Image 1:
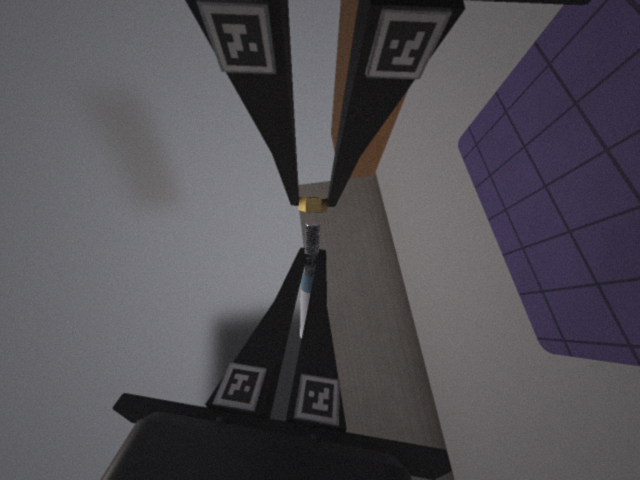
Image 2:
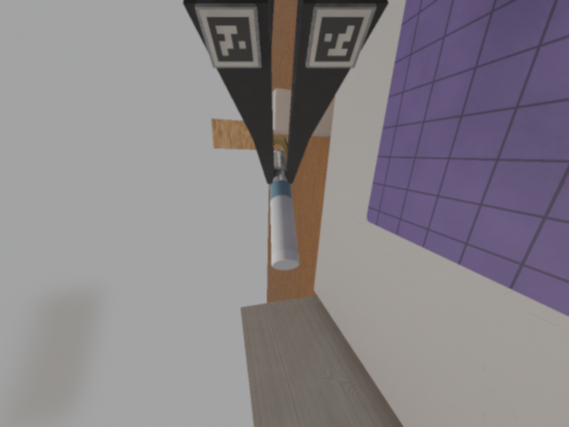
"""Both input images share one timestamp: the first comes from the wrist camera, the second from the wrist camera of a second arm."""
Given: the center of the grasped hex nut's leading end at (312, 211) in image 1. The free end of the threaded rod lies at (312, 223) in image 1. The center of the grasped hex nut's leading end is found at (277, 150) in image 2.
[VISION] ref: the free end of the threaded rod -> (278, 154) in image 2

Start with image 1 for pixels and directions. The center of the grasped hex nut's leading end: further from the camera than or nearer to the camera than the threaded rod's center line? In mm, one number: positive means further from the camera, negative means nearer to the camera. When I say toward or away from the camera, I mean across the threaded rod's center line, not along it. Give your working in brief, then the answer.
Image 1: leading end at (312, 211), threaded rod at (312, 223)
Image 2: leading end at (277, 150), threaded rod at (278, 154)
Let g be the gap along the axis, d the offset away from image 1's camera, and s the offset to the right in image 1
s ≈ -0.3 mm
In image 1 it looks 9.5 mm out along the axis: 0.98 g + 0.22 d = 9.5
In image 2 it looks 4.0 mm out along the axis: 0.6 g - 0.79 d - 0.13 s = 4.0
Solving: g = 9.2 mm, d = 2.0 mm
Answer: +2.0

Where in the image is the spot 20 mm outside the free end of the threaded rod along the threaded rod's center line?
(313, 197)

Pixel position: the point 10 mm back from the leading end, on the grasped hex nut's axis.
(313, 197)

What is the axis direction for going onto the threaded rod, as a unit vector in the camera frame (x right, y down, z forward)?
[-0.03, 0.95, 0.32]

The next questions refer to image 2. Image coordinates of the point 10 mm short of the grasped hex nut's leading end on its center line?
(277, 144)

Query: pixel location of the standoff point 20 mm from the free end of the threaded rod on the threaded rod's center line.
(277, 141)

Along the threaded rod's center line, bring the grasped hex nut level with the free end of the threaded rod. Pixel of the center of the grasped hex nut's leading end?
(277, 156)

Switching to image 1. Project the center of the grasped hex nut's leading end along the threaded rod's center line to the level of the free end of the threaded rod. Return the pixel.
(312, 222)
